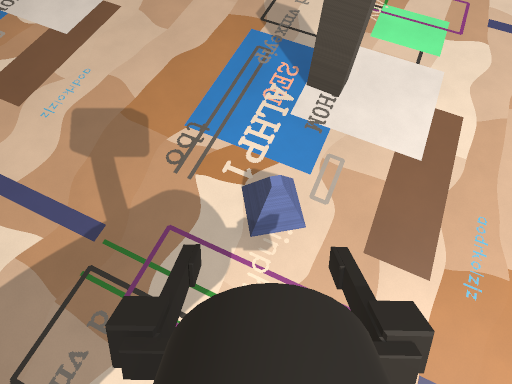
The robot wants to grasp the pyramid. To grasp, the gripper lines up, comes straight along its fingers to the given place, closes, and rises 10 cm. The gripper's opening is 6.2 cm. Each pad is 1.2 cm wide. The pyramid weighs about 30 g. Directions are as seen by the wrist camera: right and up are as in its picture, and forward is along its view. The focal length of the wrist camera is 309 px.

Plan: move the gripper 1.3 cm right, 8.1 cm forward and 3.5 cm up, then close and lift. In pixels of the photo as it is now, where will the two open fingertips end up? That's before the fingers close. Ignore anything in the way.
(237, 186) and (320, 187)

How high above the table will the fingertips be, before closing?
2.0 cm

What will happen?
It's held firmly, and lifts cleanly.
